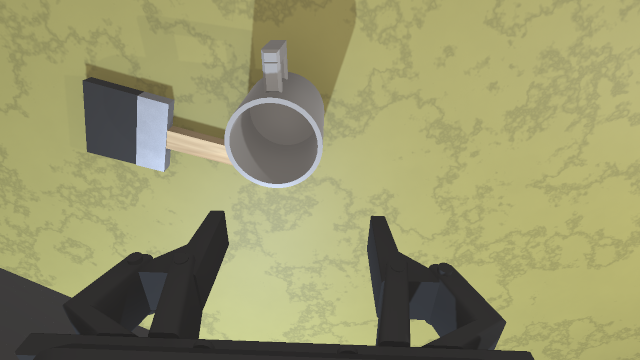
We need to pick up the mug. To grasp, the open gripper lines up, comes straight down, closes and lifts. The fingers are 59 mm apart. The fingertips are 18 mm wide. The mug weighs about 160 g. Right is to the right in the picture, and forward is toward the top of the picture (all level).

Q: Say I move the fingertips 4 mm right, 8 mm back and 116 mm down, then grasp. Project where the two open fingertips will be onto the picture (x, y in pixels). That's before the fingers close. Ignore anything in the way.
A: (276, 137) and (357, 140)

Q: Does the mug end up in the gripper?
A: Yes
